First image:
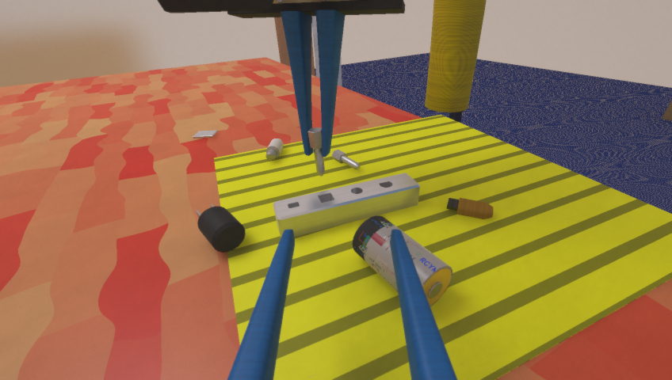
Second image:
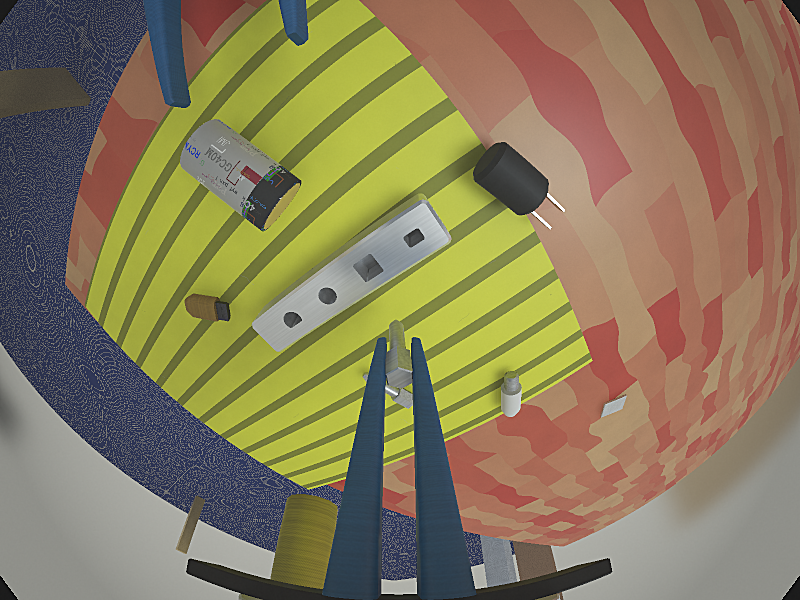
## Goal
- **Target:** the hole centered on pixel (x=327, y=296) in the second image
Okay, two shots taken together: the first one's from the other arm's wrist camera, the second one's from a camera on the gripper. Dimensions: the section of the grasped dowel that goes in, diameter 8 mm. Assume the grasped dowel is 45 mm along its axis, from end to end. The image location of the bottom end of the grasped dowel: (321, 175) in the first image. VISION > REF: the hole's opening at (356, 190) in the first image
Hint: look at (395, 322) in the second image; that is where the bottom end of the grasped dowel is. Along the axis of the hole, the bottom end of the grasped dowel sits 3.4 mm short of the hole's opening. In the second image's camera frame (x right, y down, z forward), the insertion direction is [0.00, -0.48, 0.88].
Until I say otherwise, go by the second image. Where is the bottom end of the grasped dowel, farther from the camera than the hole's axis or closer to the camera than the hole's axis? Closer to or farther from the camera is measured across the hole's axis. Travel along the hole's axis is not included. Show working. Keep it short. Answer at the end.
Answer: The second image: leading end at (395, 322), hole at (327, 296)
The first image: leading end at (321, 175), hole at (356, 190)
Let g be the gap along the axis, d the offset away from the second image's camera, and s the offset to the right in the second image
s ≈ 39.7 mm
In the second image it looks -1.7 mm out along the axis: 0.52 g + 0.83 d - 0.2 s = -1.7
In the first image it looks 14.9 mm out along the axis: 0.85 g + 0.48 d + 0.24 s = 14.9
Solving: g = 3.2 mm, d = 5.5 mm
Final answer: Farther
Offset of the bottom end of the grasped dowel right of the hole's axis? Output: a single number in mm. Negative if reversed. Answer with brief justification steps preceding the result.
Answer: Leading end at (395, 322), hole at (327, 296)
Gap along the axis ≈ 3.4 mm
Pushed straight in, it lands at (395, 318)
Its miss has a component of 72.0 px right
Scale that way ≈ 1.81 px/mm
Offset = 72.0 / 1.81 = 39.8 mm
Final answer: 39.8
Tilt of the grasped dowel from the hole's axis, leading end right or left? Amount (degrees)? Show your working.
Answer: Leading end at (395, 322)
30 mm back along its center line: (398, 357)
If it were straight, that would be at (395, 357)
The difference has a component of 2.9 px right
At about 2.11 px/mm, that's 2.9 / 2.11 = 1.4 mm
Its rear end leans asin(1.4 / 30) = 3° that way, so its leading end points left
Final answer: Left, 3°
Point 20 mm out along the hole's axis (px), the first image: (356, 170)
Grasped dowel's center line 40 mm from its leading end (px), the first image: (316, 135)
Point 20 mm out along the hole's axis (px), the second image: (319, 315)
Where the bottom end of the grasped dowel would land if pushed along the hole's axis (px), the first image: (321, 178)
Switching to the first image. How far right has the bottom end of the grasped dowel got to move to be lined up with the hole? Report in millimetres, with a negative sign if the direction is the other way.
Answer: 31.5
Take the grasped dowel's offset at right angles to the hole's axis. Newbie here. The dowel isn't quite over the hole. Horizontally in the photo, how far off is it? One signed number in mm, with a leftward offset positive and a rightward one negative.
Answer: +31.5 mm
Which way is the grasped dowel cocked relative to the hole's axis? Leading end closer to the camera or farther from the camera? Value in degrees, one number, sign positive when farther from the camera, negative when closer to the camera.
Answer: -1
